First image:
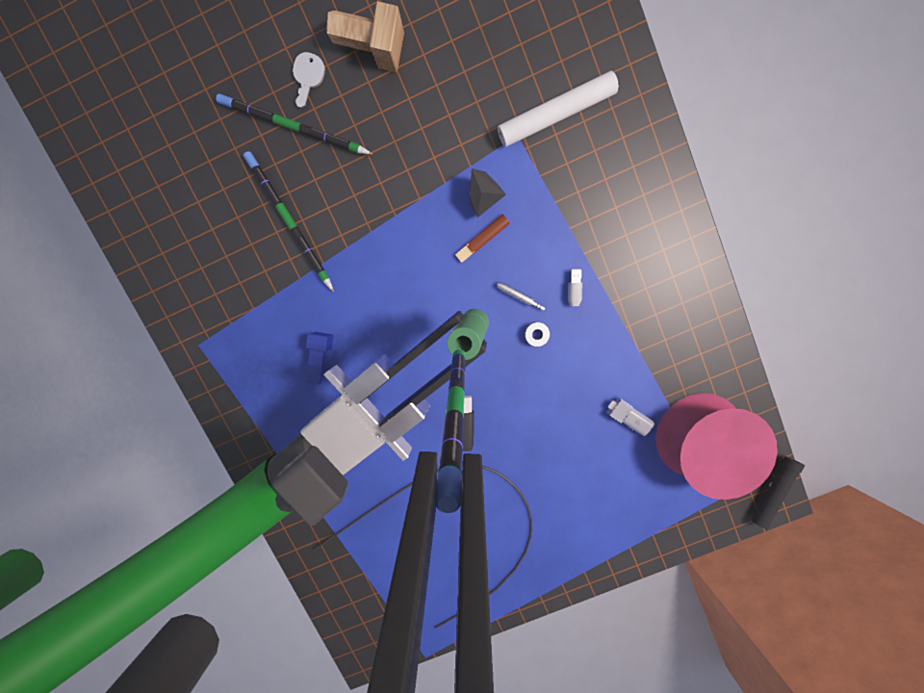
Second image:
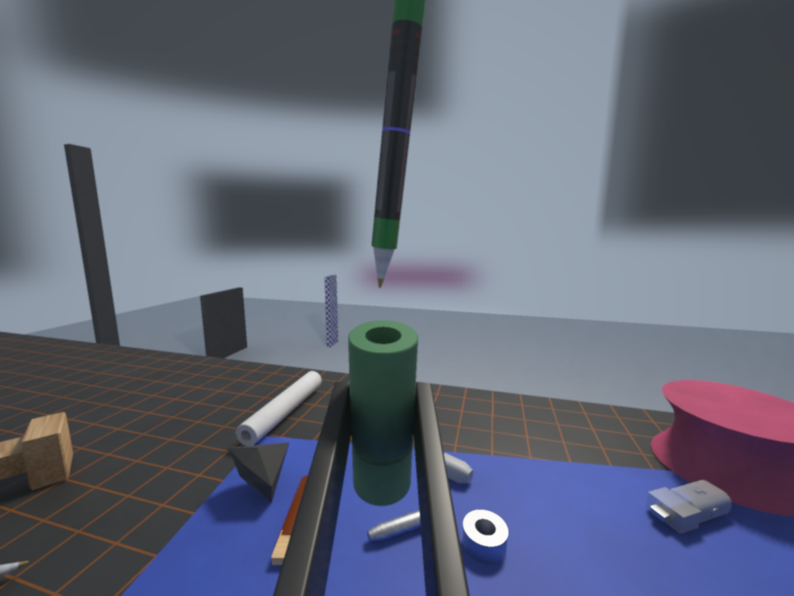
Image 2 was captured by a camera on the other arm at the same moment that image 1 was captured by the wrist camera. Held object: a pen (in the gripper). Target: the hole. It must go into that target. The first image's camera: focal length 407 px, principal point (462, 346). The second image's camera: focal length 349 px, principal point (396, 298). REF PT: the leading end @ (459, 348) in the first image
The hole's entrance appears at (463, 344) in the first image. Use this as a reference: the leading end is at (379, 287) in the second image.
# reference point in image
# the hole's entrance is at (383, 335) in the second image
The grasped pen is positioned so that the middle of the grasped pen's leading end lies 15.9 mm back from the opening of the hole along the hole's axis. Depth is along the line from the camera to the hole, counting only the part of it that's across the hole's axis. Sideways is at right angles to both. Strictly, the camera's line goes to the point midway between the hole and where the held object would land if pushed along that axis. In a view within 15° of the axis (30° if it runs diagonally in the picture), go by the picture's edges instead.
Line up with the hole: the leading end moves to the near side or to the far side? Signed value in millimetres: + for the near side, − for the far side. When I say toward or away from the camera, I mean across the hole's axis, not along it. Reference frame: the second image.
1
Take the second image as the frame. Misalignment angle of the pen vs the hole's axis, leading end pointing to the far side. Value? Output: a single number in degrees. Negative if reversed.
-5
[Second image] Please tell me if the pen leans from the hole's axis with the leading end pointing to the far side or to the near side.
near side
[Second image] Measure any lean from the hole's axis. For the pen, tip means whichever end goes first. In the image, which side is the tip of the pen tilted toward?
Left
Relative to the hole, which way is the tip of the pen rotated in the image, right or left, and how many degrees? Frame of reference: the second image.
Left, 6 degrees
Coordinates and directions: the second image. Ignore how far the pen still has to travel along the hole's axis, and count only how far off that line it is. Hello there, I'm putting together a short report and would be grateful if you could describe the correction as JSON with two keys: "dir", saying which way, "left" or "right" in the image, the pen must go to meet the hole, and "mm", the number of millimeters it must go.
{"dir": "right", "mm": 1}
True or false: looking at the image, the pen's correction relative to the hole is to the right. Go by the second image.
True
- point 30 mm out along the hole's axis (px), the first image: (456, 358)
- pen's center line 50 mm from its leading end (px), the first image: (457, 379)
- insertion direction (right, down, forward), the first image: [0.15, -0.29, 0.95]
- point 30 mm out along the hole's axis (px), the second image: (384, 242)
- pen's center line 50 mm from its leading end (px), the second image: (398, 106)
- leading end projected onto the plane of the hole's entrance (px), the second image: (379, 333)
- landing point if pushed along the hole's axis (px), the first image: (463, 341)
